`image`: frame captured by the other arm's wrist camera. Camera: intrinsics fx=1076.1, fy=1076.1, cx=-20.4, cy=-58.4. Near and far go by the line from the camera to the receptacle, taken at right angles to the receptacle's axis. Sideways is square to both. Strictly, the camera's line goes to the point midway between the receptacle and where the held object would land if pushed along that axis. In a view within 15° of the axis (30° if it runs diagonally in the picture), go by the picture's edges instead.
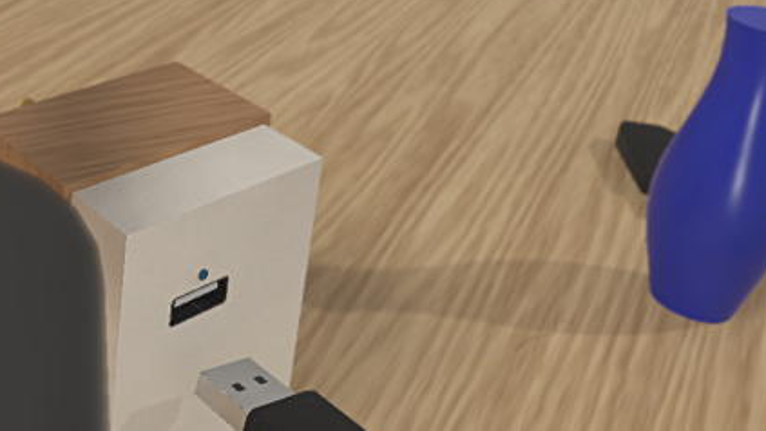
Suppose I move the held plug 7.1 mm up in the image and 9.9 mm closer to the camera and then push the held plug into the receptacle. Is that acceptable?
Not yet. Twist the held plug 11° counterclockwise, as seen from its tail end. Then make that move, and guide it straight in.
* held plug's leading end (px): (221, 374)
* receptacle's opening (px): (199, 301)
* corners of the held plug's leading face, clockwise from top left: (199, 370), (248, 355), (243, 378), (193, 394)
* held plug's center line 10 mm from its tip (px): (266, 412)
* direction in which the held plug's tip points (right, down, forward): [-0.54, -0.28, 0.79]

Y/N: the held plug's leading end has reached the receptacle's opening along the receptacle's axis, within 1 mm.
no
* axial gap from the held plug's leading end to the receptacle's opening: 5.2 mm
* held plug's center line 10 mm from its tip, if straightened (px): (266, 412)
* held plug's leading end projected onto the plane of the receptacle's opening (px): (199, 356)
